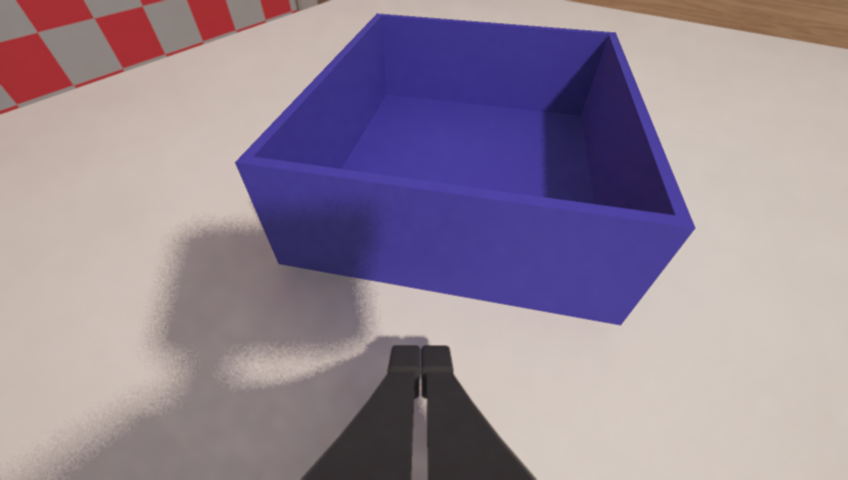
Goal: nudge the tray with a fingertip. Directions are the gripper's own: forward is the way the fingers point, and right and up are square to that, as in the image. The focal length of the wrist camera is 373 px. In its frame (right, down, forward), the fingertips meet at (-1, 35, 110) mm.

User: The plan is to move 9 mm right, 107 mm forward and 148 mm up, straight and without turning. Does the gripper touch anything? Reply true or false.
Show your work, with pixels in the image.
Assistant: Path of the gripper's tip: (420, 358) to (441, 3)
Height above the table: 13 mm to 59 mm
After 31 mm, a finger hits the tray at (449, 252).
Answer: true

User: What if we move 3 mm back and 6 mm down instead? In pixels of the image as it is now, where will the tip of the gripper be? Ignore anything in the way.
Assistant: (420, 382)

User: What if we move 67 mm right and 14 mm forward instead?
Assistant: (619, 341)

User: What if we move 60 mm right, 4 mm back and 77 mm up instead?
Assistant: (653, 86)
